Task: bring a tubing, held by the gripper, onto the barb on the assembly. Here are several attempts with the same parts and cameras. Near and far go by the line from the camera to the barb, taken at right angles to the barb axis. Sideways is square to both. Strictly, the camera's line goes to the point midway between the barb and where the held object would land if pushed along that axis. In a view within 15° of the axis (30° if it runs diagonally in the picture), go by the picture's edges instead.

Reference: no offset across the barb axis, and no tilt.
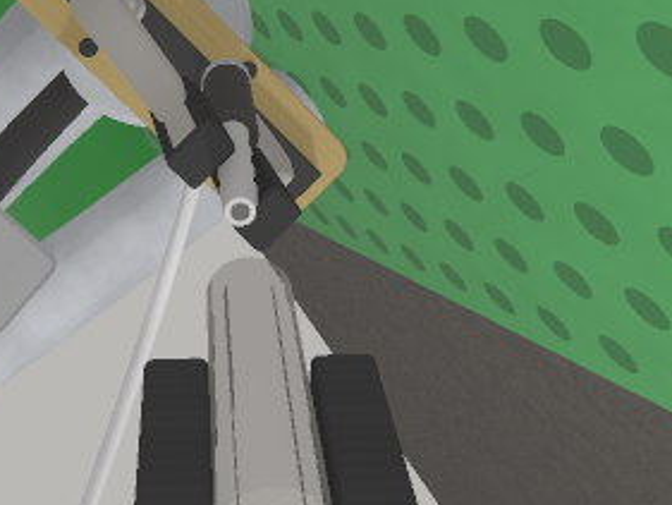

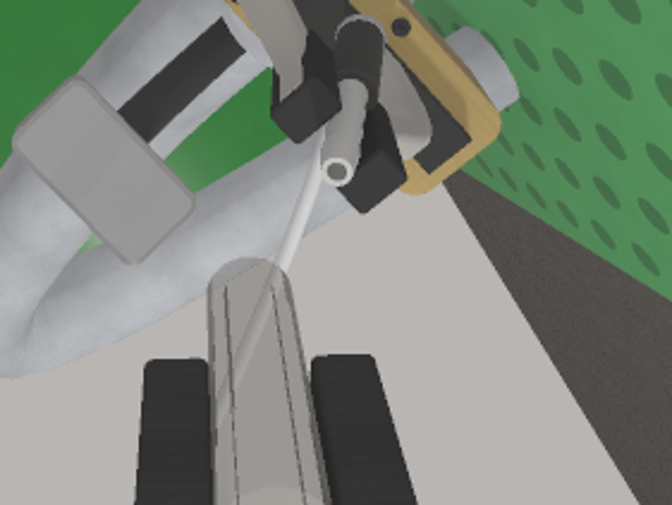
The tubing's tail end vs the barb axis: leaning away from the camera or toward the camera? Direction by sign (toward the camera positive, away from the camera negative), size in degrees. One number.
5

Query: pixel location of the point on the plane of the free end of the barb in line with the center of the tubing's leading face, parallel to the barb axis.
(276, 198)

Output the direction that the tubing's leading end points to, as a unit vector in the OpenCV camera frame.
[0.00, -0.30, 0.95]

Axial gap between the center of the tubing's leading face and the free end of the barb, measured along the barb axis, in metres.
0.026 m

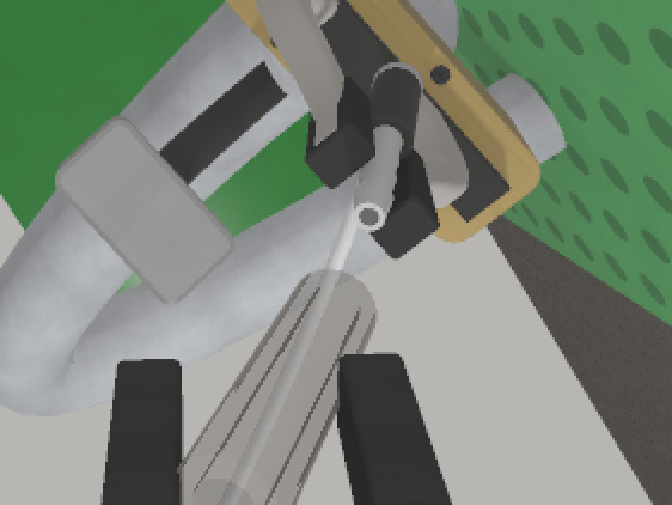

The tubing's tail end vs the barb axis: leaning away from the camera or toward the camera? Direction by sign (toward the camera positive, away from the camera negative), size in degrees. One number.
4

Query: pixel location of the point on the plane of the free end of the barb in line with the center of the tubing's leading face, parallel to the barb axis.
(357, 213)

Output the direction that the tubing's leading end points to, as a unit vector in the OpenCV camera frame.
[0.37, -0.21, 0.91]

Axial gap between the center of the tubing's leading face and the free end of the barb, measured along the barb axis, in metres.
0.027 m

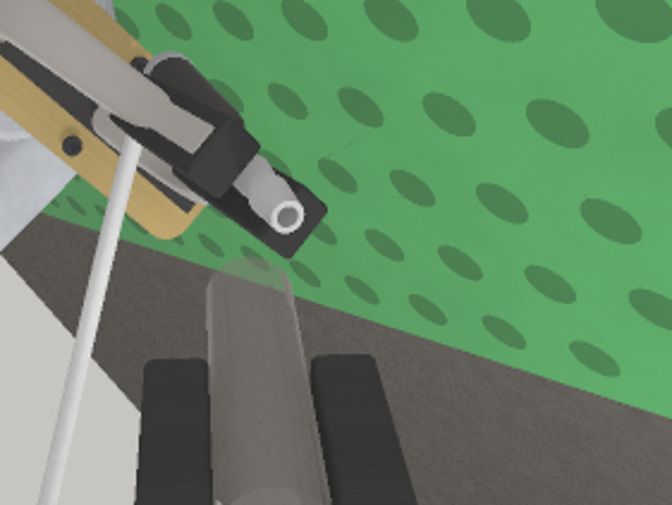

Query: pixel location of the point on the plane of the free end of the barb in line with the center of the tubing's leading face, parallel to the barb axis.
(236, 274)

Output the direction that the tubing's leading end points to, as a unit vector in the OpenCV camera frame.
[0.00, -0.30, 0.95]

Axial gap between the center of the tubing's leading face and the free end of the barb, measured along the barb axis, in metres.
0.005 m

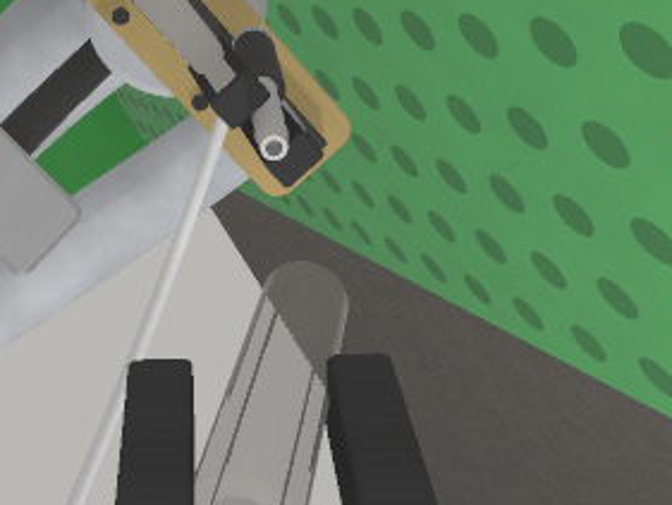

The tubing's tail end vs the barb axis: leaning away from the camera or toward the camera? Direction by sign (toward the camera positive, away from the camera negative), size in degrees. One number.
4

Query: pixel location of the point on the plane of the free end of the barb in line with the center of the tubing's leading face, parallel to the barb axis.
(274, 147)

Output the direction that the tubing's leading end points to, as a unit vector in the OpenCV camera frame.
[0.24, -0.27, 0.93]

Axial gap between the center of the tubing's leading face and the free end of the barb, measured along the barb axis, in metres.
0.049 m
